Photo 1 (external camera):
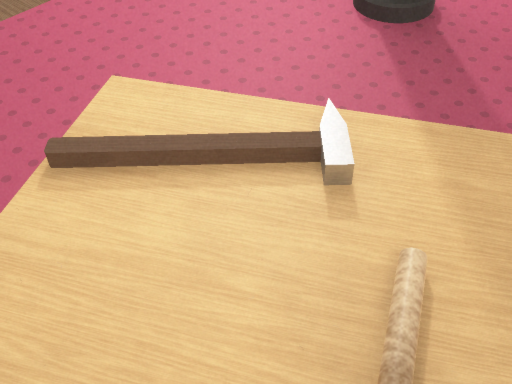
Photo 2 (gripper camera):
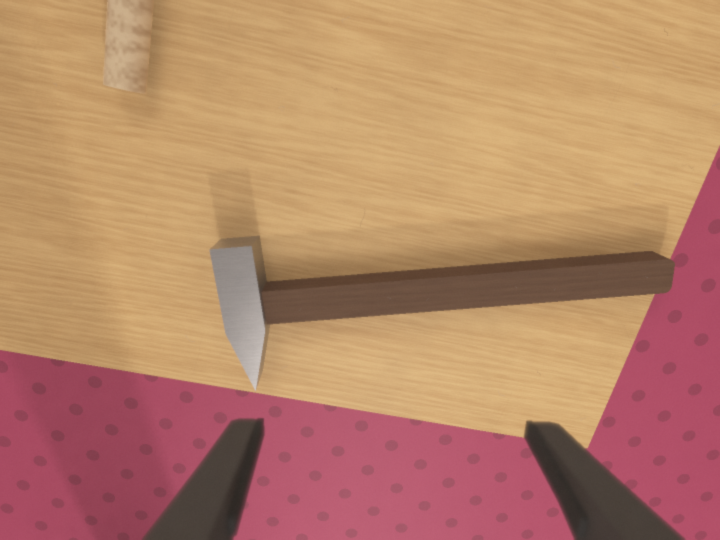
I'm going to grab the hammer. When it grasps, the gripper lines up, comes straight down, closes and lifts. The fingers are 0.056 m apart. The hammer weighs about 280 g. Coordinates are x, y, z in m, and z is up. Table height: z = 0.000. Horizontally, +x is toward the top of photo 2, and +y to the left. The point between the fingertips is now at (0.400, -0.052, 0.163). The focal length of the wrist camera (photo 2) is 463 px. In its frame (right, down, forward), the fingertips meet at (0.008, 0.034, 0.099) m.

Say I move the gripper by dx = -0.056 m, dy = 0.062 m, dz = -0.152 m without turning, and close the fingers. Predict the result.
It's held firmly, and lifts cleanly.

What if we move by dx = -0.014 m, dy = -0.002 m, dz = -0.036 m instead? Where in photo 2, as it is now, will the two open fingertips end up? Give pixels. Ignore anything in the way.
(296, 389) and (483, 391)

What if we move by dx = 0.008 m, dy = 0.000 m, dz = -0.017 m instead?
(274, 354) and (504, 357)

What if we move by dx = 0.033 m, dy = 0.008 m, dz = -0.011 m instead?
(228, 263) and (487, 267)

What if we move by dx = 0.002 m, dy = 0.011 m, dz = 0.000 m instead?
(211, 419) and (473, 421)

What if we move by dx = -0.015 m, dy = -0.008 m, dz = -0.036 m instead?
(317, 390) and (504, 392)

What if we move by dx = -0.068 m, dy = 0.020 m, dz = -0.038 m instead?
(237, 523) and (403, 524)

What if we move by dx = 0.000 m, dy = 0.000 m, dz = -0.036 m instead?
(287, 346) and (481, 348)
